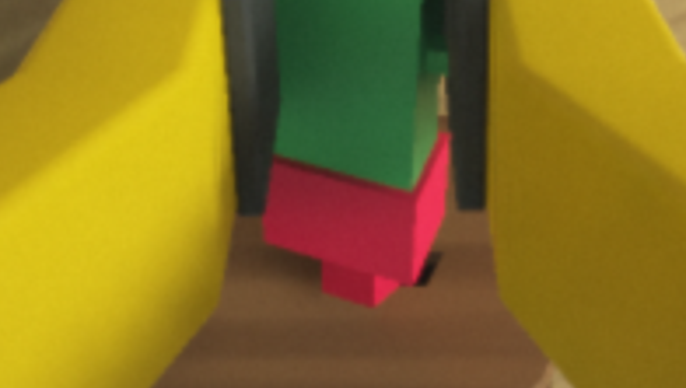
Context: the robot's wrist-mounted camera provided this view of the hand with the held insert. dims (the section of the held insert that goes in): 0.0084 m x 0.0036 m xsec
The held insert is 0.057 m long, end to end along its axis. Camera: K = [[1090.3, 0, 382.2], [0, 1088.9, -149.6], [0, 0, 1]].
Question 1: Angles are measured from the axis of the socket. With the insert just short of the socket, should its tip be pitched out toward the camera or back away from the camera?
Out toward the camera
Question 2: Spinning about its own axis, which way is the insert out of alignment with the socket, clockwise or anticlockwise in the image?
It's out clockwise.
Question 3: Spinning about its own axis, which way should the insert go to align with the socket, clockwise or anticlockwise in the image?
It should go anticlockwise.
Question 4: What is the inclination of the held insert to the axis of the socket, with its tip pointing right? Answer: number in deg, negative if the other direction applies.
-2
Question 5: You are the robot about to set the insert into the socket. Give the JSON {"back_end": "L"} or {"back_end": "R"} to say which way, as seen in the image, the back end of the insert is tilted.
{"back_end": "R"}
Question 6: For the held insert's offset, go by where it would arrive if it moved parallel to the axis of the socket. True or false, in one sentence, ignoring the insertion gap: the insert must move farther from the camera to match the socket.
True, it must move farther from the camera.
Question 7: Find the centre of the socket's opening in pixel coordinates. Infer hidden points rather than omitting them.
(396, 268)
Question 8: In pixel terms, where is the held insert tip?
(354, 287)
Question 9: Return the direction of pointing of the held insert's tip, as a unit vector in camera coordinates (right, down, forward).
[-0.03, 0.90, 0.43]
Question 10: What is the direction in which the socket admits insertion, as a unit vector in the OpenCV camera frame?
[0.00, 0.92, 0.40]
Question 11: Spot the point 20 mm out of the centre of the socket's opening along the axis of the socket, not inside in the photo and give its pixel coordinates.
(397, 105)
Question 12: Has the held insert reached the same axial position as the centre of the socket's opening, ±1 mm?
Yes
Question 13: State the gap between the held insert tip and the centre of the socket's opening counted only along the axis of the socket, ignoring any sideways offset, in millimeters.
0 mm
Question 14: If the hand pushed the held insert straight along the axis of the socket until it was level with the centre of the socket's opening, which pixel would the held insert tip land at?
(354, 290)
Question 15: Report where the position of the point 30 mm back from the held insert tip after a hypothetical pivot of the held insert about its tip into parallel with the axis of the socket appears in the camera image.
(350, 27)
